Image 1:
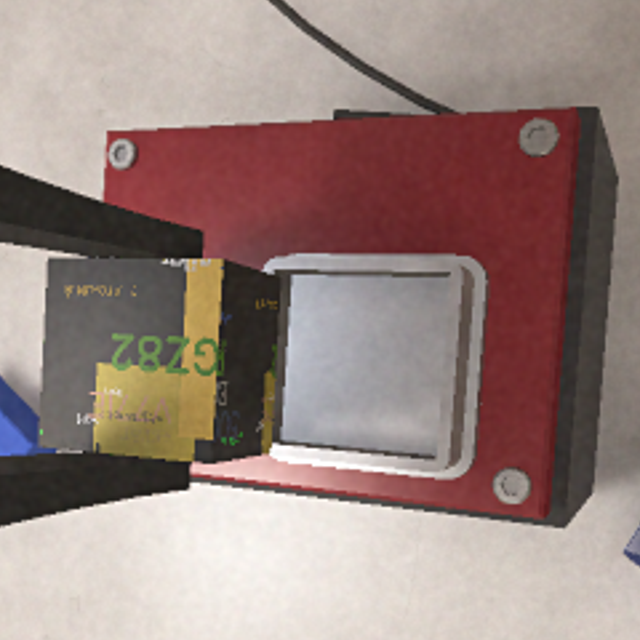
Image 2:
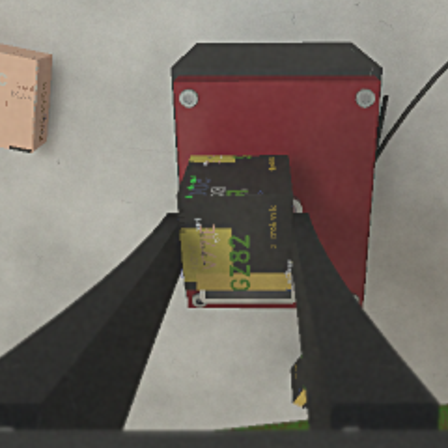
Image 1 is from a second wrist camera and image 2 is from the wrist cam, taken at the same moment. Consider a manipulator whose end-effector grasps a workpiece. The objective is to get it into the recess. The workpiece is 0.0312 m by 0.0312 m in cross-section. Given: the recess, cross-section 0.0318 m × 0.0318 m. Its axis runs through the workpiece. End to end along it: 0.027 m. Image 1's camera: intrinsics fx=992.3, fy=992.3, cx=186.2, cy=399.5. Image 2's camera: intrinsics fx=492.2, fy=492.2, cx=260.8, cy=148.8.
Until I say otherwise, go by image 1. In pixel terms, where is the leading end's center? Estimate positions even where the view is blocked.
(195, 361)
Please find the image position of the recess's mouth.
(352, 361)
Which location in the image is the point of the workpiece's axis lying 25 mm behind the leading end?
(133, 357)
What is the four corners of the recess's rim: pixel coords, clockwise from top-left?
(273, 269), (450, 272), (436, 460), (262, 442)
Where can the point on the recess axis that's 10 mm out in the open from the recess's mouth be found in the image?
(334, 360)
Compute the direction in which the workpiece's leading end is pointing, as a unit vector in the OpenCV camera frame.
[0.41, -0.01, 0.91]
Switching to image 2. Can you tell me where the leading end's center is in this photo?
(240, 199)
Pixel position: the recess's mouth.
(247, 261)
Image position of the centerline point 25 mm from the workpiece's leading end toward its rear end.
(236, 240)
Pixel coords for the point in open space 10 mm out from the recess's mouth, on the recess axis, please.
(246, 278)
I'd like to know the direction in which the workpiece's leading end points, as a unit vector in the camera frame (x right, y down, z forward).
[0.01, -0.37, 0.93]
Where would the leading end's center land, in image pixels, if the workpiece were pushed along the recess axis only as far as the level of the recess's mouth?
(241, 191)
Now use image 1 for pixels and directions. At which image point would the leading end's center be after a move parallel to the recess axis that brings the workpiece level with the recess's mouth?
(208, 361)
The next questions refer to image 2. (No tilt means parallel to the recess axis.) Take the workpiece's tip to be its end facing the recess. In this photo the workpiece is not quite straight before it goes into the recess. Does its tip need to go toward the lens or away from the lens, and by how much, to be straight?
Away from the lens, 2°
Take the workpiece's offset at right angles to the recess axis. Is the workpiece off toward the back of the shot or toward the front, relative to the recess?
Toward the front
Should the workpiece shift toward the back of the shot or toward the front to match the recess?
Toward the back
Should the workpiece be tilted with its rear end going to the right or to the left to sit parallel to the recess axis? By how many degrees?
0 deg
